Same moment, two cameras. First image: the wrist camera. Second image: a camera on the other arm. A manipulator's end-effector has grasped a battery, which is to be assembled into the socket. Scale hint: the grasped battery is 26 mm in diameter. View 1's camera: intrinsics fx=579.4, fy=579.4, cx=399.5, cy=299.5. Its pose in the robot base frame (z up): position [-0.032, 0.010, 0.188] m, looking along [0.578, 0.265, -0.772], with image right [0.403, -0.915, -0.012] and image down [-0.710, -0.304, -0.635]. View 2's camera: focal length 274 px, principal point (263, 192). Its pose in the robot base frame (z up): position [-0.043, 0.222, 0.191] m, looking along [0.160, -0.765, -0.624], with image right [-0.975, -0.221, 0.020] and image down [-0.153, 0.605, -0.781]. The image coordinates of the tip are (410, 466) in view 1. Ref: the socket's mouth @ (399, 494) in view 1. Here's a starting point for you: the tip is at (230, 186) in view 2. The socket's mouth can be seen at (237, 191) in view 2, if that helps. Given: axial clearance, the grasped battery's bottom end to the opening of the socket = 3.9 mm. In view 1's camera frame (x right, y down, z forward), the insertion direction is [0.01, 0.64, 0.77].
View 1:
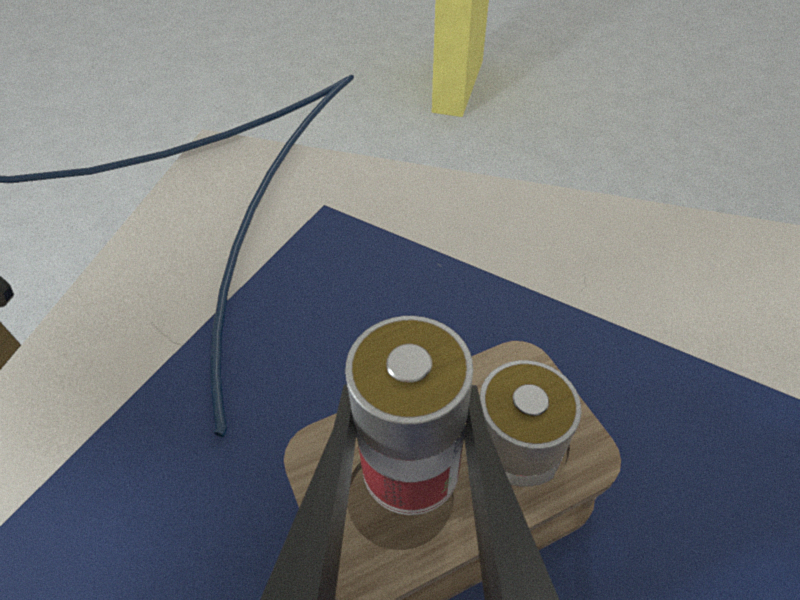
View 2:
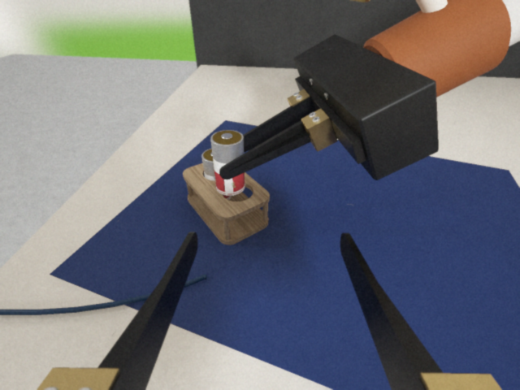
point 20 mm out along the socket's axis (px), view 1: (398, 462)
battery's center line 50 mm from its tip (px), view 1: (409, 365)
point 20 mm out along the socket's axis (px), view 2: (236, 173)
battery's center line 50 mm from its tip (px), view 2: (227, 137)
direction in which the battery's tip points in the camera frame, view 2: [-0.02, 0.78, 0.63]
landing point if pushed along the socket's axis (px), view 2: (230, 190)
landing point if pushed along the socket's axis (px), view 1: (410, 472)

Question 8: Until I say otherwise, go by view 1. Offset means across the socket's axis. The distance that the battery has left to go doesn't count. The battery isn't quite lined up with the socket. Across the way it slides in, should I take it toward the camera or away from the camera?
toward

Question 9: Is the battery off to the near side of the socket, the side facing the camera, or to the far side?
far

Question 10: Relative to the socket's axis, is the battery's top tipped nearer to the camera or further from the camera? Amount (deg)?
0°

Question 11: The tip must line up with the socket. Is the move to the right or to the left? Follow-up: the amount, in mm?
left, 3.1 mm

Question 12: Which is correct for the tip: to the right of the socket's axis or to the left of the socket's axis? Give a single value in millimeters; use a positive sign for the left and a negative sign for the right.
-3.1

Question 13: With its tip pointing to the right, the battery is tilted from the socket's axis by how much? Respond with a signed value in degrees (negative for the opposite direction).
1
